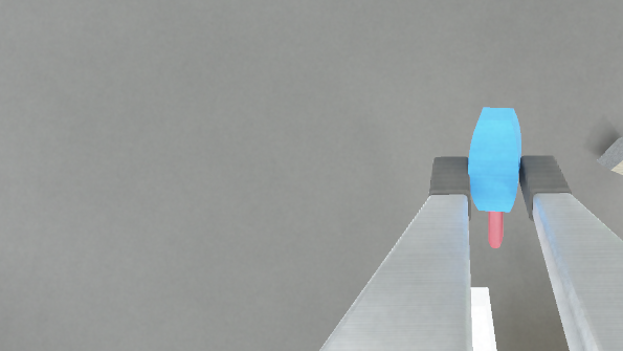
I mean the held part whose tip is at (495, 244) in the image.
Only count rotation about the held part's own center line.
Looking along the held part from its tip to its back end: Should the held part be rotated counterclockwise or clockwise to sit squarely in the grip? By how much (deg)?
clockwise, 9°

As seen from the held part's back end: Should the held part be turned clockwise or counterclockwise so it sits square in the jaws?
counterclockwise
